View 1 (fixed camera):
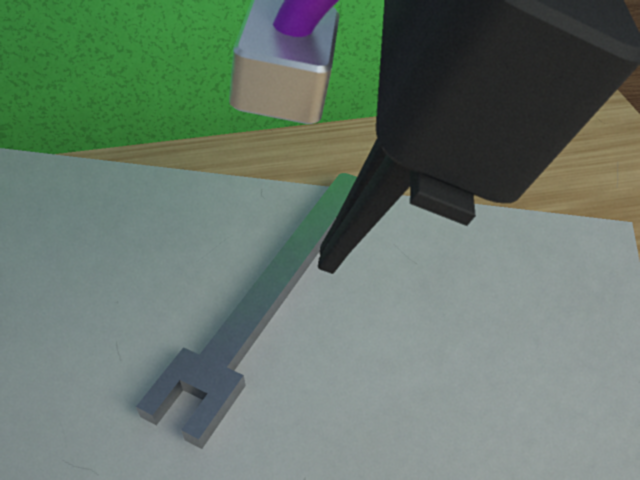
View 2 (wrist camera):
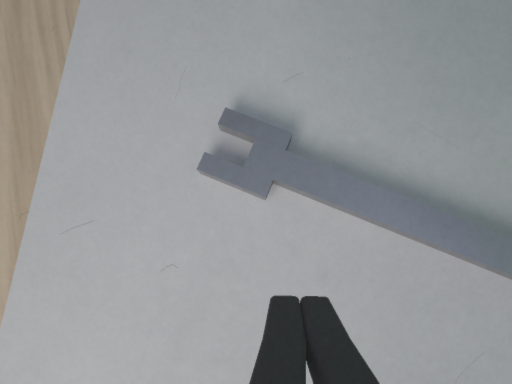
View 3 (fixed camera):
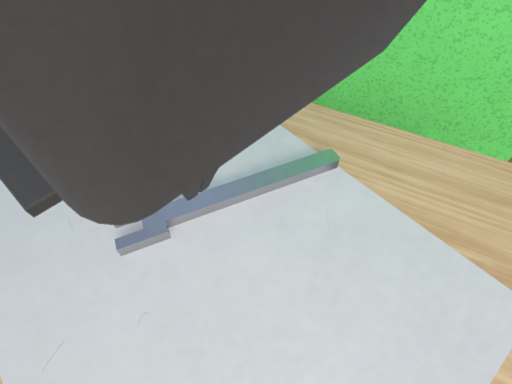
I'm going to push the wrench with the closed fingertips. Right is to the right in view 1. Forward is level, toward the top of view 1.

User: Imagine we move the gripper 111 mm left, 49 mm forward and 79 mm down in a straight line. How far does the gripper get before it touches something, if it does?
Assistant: All the way
